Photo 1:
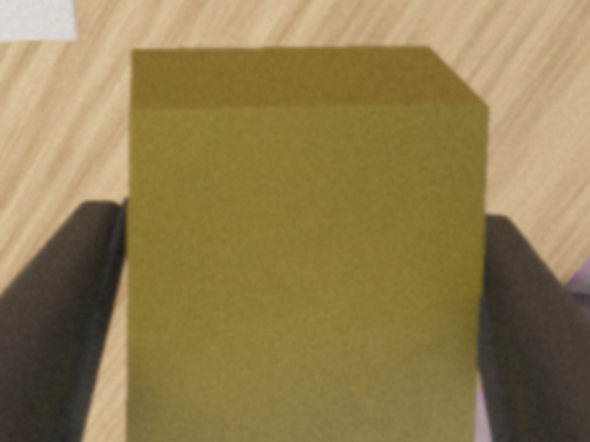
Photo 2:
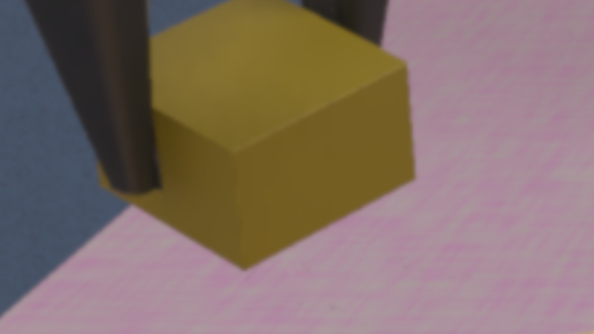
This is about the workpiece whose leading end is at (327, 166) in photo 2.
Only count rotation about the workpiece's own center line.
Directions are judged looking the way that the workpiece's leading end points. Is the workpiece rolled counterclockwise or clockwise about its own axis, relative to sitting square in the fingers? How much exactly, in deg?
clockwise, 9°
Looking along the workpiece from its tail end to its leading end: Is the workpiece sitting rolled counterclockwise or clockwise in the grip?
clockwise
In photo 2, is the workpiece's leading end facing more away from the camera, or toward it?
toward
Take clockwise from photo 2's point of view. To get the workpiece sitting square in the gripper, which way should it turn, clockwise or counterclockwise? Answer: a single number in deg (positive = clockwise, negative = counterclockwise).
9
